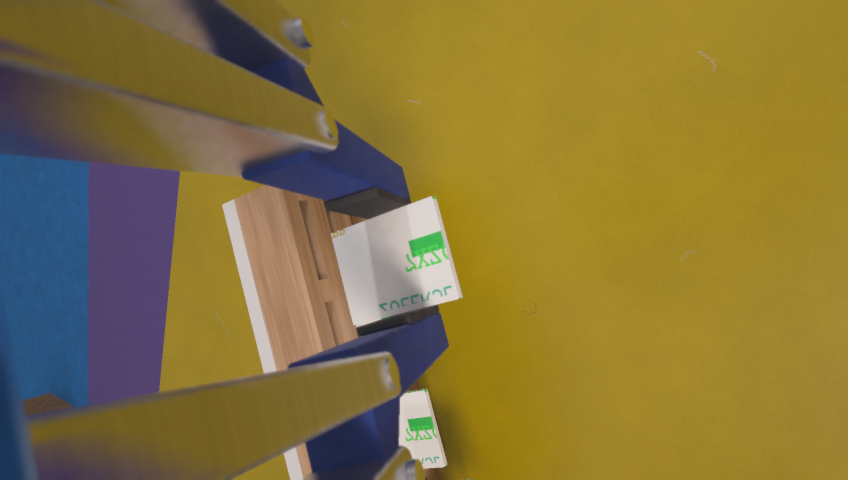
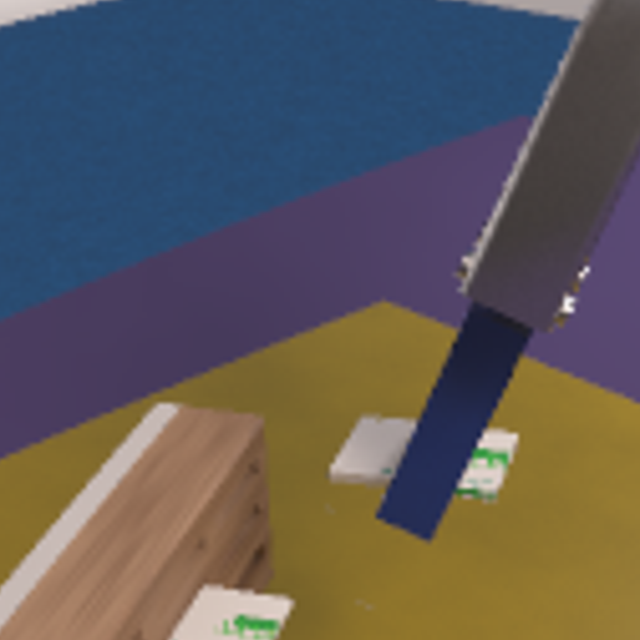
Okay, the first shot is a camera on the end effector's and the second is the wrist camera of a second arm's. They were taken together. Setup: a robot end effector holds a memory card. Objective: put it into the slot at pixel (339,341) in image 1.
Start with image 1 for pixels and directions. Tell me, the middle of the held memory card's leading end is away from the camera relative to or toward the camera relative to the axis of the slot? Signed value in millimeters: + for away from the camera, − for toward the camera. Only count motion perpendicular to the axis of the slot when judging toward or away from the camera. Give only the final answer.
-25.5
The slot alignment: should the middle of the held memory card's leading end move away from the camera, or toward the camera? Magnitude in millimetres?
away, 25.5 mm
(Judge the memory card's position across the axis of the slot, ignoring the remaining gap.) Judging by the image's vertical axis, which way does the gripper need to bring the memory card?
Down
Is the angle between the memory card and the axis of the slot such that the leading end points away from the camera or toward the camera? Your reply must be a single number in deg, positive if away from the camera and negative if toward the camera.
0
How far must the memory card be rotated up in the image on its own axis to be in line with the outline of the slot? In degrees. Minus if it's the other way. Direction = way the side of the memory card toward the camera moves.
-1
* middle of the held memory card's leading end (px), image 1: (344, 278)
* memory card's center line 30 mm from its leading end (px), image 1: (440, 249)
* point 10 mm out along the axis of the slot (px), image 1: (363, 335)
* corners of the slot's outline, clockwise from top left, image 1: (324, 302), (333, 300), (354, 380), (345, 383)
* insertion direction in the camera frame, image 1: [-0.80, 0.26, 0.54]
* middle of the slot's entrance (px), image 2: (181, 576)
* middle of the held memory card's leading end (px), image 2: (346, 446)
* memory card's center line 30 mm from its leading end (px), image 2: (496, 465)
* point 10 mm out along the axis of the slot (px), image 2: (227, 584)
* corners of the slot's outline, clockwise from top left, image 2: (204, 534), (205, 550), (158, 622), (156, 604)
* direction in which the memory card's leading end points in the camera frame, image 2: [-0.97, -0.13, 0.19]
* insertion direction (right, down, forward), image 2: [-0.97, -0.13, 0.19]
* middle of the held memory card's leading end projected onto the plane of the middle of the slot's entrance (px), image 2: (202, 428)
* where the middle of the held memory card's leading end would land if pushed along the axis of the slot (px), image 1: (265, 303)
